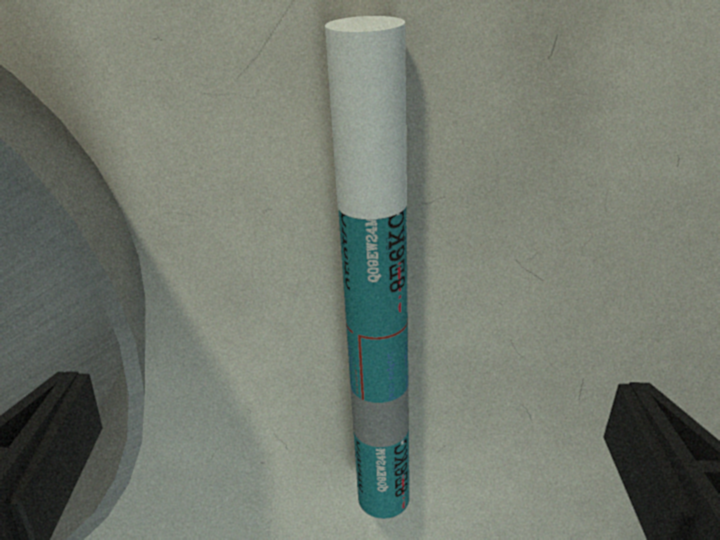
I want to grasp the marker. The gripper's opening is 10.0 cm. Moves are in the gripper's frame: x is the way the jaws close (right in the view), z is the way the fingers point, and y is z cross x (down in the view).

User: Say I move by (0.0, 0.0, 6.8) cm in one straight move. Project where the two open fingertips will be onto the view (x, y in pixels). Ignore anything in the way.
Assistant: (180, 235) and (533, 242)

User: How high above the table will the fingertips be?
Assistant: -1.8 cm

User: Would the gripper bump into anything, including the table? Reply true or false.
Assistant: true
